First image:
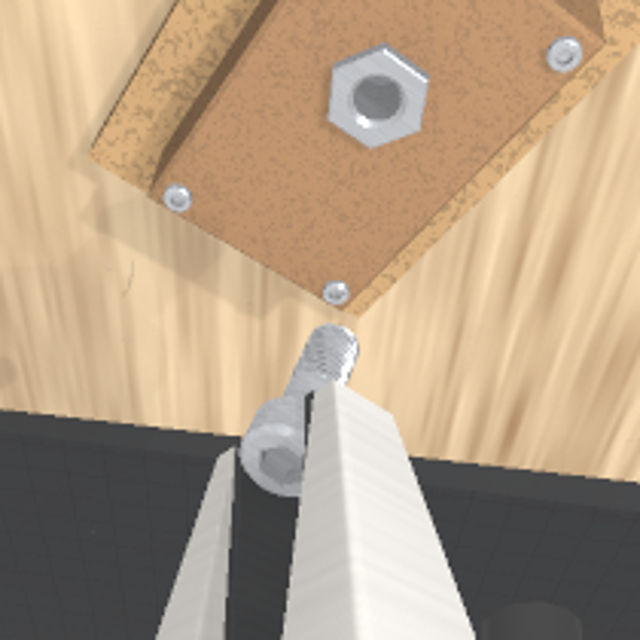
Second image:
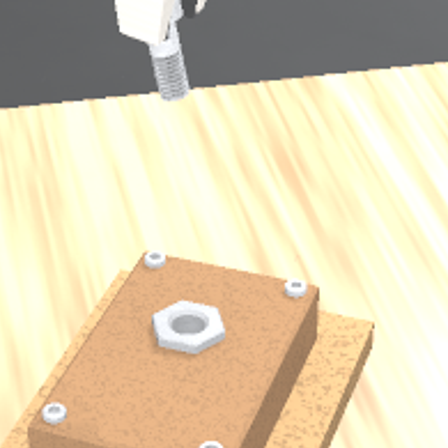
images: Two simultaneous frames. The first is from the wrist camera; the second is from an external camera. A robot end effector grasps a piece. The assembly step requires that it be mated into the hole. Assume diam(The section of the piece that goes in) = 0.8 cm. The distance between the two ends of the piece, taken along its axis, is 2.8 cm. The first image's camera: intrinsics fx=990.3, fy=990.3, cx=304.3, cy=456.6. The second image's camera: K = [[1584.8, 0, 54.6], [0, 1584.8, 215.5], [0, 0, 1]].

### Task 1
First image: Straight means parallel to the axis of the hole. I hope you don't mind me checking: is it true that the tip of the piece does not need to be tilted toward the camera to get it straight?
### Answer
No
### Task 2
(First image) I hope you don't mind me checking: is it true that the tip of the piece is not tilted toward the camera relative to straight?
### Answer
Yes
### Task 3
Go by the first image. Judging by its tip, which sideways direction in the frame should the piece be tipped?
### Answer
Left
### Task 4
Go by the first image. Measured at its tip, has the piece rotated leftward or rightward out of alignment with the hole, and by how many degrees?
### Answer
Rightward, 10°
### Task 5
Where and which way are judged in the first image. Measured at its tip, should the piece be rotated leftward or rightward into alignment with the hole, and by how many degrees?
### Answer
Leftward, 10°
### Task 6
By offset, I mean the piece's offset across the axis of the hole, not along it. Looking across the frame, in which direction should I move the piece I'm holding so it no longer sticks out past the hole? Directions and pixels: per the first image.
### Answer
To the right.
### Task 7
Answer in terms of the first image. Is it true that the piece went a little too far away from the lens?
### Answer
No
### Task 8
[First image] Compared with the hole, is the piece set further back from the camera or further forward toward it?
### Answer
Further forward
